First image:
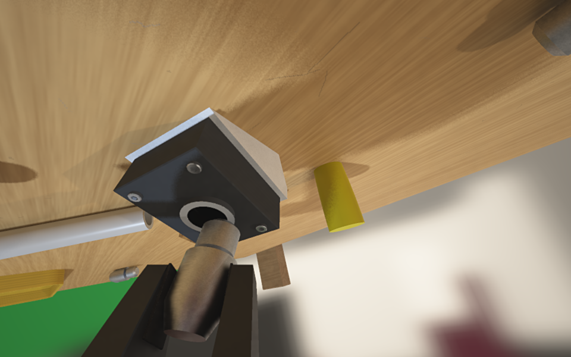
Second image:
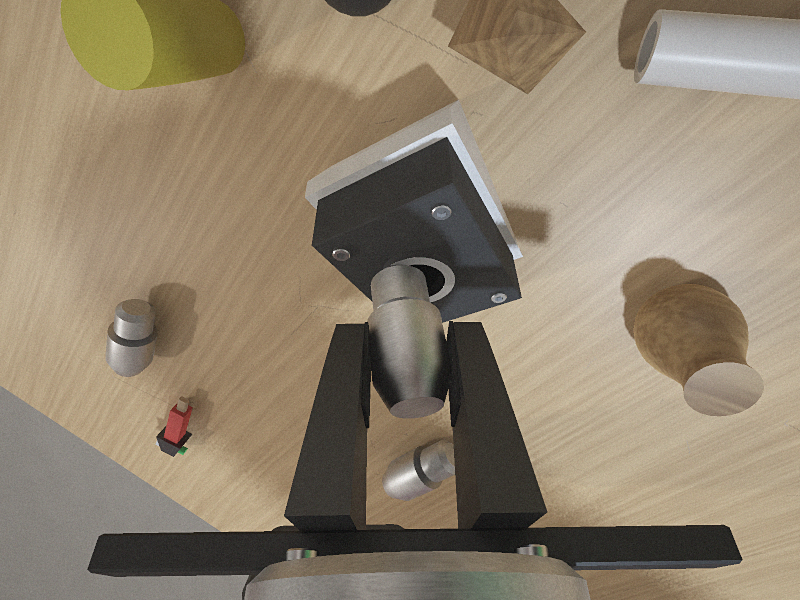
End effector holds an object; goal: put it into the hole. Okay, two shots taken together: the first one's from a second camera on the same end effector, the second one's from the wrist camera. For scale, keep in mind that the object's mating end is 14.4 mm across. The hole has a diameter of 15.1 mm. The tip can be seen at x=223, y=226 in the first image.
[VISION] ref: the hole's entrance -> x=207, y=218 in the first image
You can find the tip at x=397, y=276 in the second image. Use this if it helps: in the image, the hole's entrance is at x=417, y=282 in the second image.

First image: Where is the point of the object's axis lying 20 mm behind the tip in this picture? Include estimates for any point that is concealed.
x=205, y=277
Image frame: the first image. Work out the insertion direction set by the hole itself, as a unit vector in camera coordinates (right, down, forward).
[0.00, -0.70, 0.72]
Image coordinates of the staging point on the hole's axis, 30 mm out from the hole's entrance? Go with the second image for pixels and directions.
x=421, y=383
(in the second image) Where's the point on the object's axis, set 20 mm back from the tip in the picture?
x=407, y=342
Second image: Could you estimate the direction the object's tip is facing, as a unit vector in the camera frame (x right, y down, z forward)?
[-0.12, -0.81, 0.58]
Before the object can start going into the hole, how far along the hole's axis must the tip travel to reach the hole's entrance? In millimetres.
1 mm
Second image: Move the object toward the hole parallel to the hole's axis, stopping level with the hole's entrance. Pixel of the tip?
x=397, y=273
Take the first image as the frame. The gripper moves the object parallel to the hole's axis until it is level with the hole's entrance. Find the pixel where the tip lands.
x=223, y=224
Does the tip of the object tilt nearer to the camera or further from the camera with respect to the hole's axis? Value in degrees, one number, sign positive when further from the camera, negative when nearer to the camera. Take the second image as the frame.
-1
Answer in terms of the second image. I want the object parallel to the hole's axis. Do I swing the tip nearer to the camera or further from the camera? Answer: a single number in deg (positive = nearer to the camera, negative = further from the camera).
-1
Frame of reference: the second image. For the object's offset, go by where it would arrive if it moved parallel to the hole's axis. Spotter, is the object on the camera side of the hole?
Yes
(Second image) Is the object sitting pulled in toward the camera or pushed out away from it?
Pulled in toward the camera, 4 mm.
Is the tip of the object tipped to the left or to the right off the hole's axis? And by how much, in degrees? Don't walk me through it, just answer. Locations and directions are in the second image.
6° left
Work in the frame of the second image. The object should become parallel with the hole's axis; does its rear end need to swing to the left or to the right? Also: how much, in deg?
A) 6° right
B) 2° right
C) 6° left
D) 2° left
C
